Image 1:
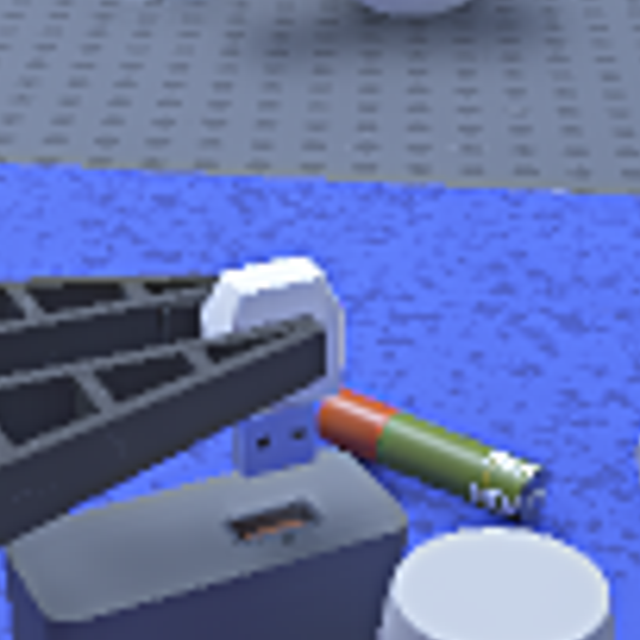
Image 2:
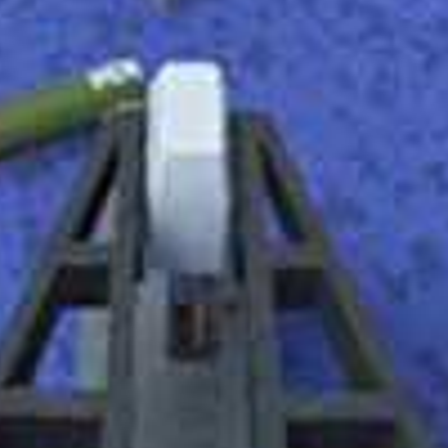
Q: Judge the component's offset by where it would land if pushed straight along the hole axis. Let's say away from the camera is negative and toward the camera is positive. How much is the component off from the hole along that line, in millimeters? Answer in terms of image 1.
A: -1.6 mm
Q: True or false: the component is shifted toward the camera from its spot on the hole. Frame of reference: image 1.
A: False
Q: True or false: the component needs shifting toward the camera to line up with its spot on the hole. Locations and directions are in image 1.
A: True
